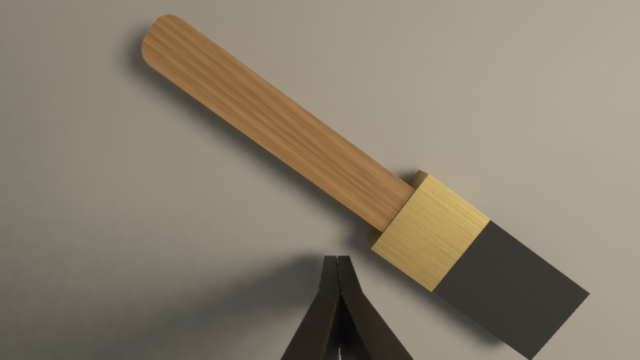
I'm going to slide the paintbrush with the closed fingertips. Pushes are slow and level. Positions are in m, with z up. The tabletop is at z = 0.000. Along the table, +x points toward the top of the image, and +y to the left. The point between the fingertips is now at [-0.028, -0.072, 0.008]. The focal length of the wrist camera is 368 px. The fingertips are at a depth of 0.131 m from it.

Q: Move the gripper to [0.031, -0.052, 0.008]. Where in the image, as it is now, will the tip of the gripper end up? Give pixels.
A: [277, 118]

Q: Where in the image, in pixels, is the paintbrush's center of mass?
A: [386, 201]

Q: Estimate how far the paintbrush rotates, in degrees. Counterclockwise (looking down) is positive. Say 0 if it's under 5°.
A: -12

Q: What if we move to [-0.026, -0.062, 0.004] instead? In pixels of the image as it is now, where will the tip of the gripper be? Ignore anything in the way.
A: [308, 273]

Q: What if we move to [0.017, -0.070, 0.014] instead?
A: [331, 161]
